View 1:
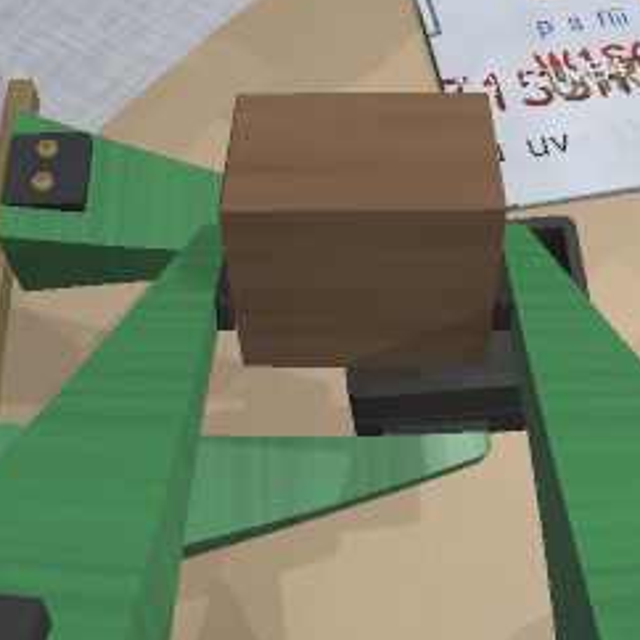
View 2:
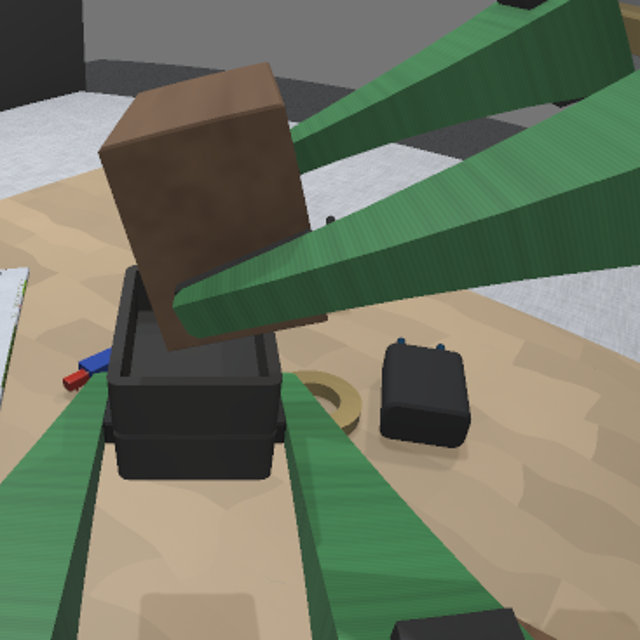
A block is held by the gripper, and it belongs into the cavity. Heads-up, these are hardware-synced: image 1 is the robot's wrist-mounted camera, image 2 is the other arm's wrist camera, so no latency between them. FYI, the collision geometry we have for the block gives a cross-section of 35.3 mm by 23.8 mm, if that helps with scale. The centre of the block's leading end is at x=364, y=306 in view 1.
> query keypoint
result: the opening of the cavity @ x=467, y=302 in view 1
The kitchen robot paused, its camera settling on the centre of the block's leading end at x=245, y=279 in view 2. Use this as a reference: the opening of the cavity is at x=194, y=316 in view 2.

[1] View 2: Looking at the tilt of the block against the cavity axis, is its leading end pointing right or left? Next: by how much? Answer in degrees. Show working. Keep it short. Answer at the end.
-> Leading end at x=245, y=279
30 mm back along its center line: x=199, y=108
If it were straight, that would be at x=253, y=105
The difference has a component of 53.9 px left
At about 6.8 px/mm, that's 53.9 / 6.8 = 7.9 mm
Its tail end leans asin(7.9 / 30) = 15° that way, so its leading end points right
=> 15° right

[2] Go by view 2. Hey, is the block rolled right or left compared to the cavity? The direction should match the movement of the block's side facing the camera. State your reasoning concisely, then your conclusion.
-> Across its leading end, its midline runs from x=180, y=293 to x=313, y=266
Matched to the cavity, that would run from x=179, y=295 to x=312, y=264
So it's rolled about 3° left
=> left

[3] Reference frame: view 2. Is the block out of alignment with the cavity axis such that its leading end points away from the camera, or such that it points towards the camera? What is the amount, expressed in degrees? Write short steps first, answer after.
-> If it were straight, the block would be seen about 59° from end-on
It's seen about 62° from end-on
Its tail end leans 62 - 59 = 3° away from the camera, so its leading end points towards the camera
=> 3° towards

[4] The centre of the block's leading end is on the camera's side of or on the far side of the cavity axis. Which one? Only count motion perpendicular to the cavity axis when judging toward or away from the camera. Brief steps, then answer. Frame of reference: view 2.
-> View 2: leading end at x=245, y=279, cavity at x=194, y=316
View 1: leading end at x=364, y=306, cavity at x=467, y=302
Let g be the gap along the axis, d the offset away from view 2's camera, and s the offset to the right in view 2
s ≈ 9.4 mm
In view 2 it looks 6.2 mm out along the axis: 0.83 g + 0.56 d - 0.02 s = 6.2
In view 1 it looks -15.5 mm across the axis (right is positive): 0.99 d + 0.16 s = -15.5
Solving: g = 19.3 mm, d = -17.2 mm
=> camera's side

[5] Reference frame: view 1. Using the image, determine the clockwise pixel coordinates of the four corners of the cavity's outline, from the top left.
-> x=352, y=242, x=563, y=226, x=587, y=364, x=360, y=384

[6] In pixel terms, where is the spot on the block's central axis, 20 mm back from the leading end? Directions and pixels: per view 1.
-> x=363, y=212

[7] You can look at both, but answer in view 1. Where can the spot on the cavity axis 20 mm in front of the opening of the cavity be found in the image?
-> x=472, y=247

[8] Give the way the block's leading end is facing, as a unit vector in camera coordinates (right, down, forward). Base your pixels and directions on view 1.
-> [0.02, 0.73, 0.68]

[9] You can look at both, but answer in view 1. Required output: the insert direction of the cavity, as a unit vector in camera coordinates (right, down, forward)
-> [0.06, 0.52, 0.85]

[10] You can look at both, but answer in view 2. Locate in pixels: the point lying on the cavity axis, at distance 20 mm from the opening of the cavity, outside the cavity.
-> x=194, y=230

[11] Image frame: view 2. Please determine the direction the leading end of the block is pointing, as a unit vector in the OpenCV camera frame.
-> [0.26, 0.80, 0.54]

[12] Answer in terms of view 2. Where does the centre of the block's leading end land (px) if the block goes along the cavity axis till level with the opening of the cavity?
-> x=240, y=370

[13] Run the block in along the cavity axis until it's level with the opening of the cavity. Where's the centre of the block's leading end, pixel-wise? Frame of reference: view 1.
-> x=370, y=355

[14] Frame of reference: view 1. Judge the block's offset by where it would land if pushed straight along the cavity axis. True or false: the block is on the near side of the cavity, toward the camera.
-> True

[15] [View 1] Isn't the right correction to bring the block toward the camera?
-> No
